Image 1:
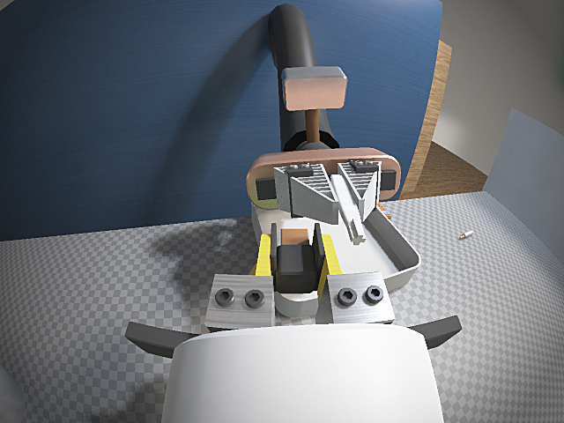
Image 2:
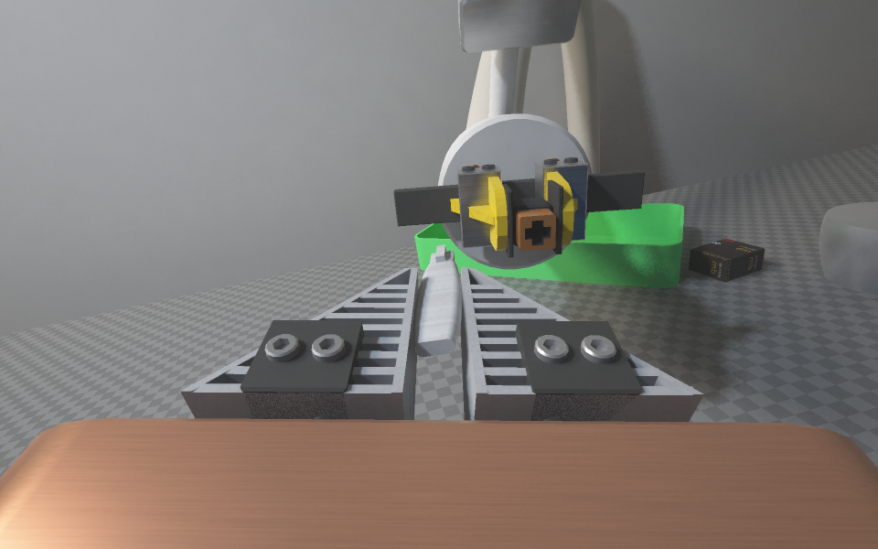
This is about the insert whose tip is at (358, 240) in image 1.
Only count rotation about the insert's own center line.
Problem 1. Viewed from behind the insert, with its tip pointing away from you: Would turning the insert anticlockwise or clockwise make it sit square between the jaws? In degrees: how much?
clockwise, 10.3 deg

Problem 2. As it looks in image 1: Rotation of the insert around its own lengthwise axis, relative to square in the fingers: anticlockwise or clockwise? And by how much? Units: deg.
clockwise, 10.3 deg
